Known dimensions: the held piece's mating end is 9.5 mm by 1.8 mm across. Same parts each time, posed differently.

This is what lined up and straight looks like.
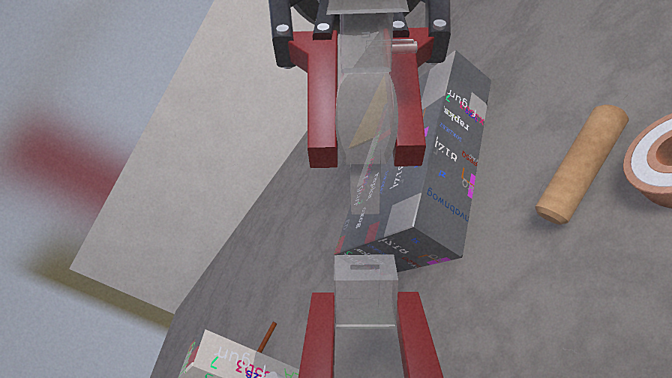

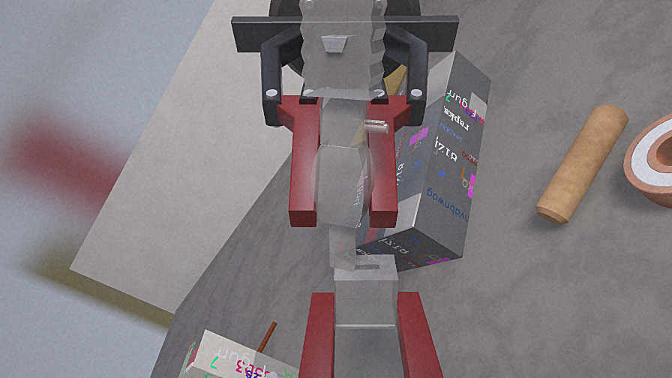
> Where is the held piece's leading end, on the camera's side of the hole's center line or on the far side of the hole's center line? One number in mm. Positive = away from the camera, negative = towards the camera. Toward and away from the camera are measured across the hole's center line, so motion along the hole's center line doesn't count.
-0.9
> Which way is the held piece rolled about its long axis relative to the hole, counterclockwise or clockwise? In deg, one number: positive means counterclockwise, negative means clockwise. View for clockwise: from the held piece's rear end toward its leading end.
-19.8
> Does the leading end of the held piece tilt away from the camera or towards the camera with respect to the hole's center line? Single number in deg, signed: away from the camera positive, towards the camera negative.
-3.5
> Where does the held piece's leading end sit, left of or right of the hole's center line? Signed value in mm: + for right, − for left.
-8.0
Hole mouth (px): (365, 267)

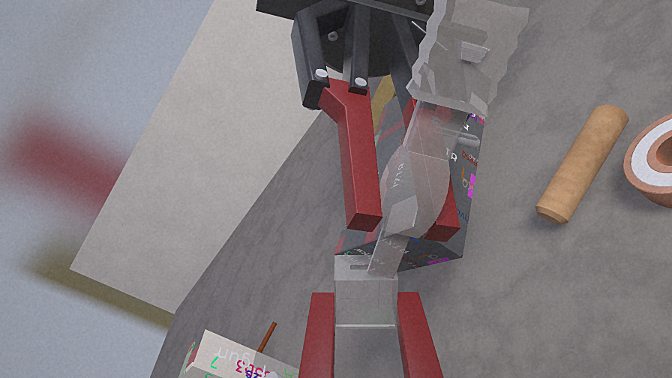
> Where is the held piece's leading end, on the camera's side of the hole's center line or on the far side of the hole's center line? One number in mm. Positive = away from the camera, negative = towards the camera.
-5.7
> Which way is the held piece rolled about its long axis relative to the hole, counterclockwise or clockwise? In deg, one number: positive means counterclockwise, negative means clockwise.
1.0
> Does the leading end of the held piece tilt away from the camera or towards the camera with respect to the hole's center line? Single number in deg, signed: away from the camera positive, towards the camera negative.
-2.6
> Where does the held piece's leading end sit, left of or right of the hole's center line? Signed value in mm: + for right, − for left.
5.4
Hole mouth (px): (365, 267)
